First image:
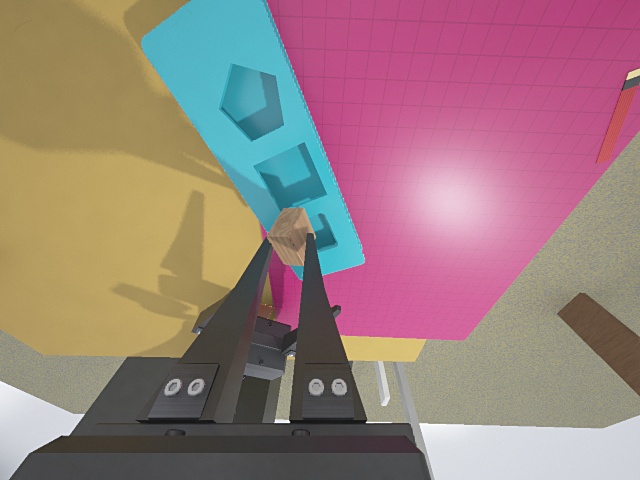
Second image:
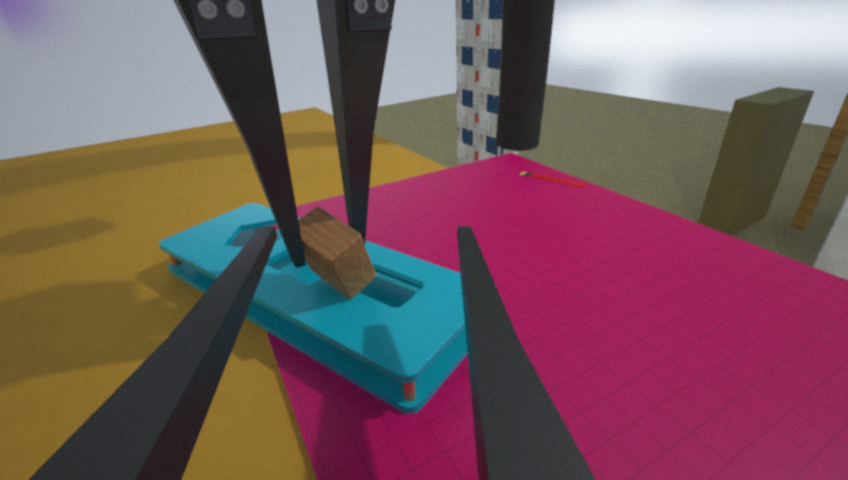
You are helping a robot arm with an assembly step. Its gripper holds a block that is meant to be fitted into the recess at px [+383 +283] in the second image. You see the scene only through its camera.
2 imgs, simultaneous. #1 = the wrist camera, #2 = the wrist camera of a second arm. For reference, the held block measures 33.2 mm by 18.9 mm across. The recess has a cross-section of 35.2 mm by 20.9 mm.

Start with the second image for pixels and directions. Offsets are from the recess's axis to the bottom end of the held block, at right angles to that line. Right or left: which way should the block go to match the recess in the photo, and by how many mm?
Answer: Right, 19 mm

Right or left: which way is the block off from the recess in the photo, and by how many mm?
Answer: Left, 19 mm

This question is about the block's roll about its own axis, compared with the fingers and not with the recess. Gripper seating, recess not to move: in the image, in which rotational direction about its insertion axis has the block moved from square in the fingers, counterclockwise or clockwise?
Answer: Counterclockwise

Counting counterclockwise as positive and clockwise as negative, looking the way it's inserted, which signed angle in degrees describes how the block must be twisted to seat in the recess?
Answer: 8.8°

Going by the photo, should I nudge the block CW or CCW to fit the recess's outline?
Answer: Nudge it 8.8° CCW.

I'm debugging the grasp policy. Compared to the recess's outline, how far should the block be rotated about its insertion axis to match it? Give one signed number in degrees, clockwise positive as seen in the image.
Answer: -8.8°

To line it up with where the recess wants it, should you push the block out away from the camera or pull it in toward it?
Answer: Pull in

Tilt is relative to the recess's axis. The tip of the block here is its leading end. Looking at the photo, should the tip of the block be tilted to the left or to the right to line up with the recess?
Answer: To the left.

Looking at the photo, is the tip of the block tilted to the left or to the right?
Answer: To the right.

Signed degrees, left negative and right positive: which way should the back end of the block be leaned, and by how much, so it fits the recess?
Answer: +9.7°

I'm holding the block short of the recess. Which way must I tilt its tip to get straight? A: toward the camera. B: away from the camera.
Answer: A

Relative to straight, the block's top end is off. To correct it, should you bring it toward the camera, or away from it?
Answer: away
